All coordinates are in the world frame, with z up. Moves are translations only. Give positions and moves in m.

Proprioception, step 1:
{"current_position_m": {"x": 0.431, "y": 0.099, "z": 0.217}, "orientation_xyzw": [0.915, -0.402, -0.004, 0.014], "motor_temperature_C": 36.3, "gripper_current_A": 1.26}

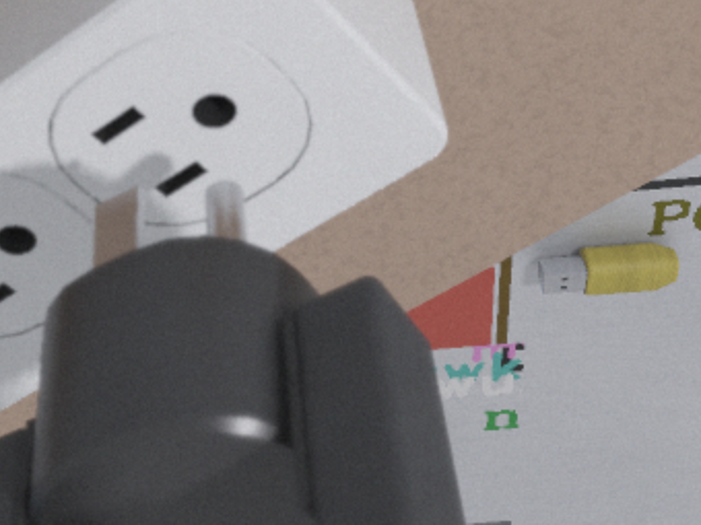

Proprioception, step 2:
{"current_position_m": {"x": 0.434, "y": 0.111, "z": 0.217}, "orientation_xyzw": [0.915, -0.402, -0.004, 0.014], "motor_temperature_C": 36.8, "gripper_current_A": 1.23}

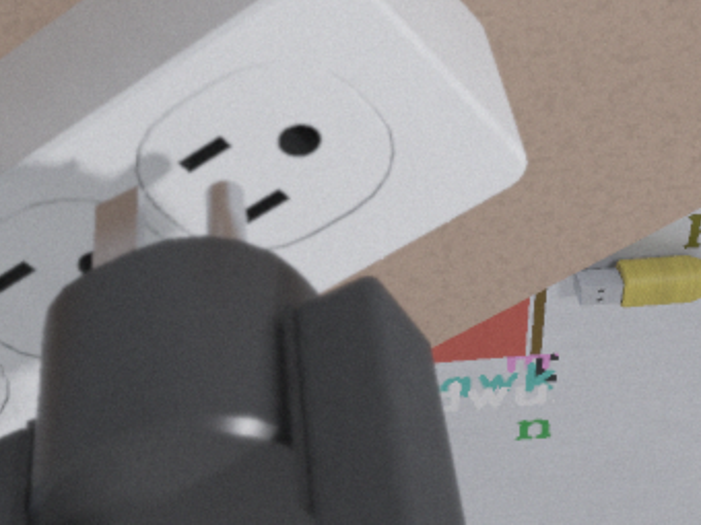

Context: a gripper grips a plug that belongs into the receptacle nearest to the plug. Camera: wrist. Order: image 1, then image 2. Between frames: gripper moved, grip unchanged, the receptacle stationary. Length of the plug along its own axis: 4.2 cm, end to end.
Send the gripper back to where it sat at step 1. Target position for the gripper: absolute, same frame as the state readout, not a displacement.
{"x": 0.431, "y": 0.099, "z": 0.217}
